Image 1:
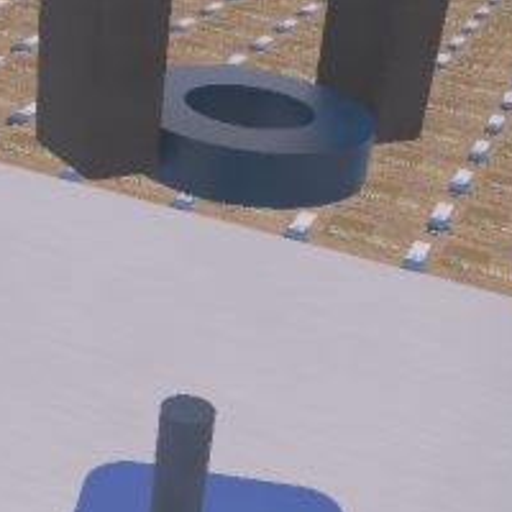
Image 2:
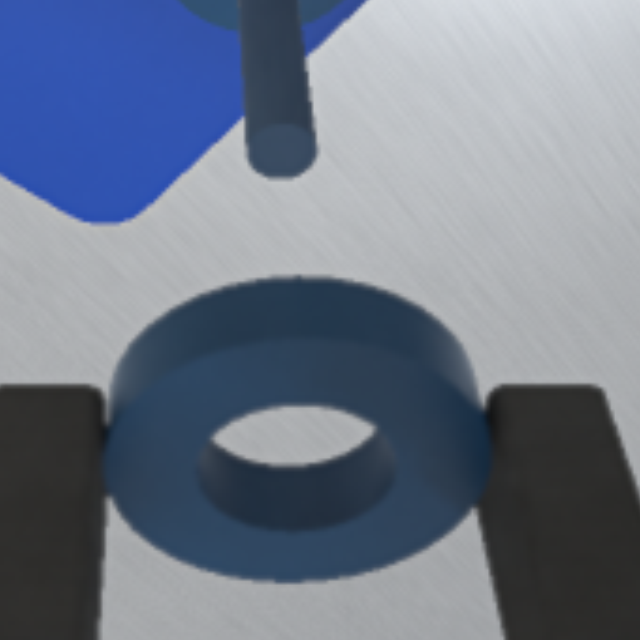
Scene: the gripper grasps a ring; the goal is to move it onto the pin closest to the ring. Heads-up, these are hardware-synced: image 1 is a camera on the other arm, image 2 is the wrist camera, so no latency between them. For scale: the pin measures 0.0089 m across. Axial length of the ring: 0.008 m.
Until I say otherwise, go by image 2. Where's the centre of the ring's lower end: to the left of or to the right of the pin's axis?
left
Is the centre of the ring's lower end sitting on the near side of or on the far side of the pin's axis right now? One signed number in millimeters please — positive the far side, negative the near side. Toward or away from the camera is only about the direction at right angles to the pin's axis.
-4
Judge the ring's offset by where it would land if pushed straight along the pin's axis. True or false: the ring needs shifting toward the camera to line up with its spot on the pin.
False
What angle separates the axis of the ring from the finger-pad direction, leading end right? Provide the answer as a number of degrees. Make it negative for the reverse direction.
0
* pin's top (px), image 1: (188, 409)
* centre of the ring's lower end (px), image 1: (242, 159)
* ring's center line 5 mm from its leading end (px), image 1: (247, 124)
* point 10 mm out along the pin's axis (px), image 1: (194, 354)
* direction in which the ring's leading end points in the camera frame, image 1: [-0.14, 0.81, 0.56]
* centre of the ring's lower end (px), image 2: (291, 405)
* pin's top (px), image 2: (281, 152)
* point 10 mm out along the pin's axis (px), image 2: (286, 205)
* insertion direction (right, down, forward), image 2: [0.00, -0.58, 0.81]
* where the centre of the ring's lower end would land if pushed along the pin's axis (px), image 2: (269, 131)
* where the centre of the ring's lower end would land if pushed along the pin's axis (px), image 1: (208, 417)
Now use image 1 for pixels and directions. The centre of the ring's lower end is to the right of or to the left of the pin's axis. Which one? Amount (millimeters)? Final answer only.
3 mm right
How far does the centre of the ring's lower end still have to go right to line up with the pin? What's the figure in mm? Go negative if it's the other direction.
-3
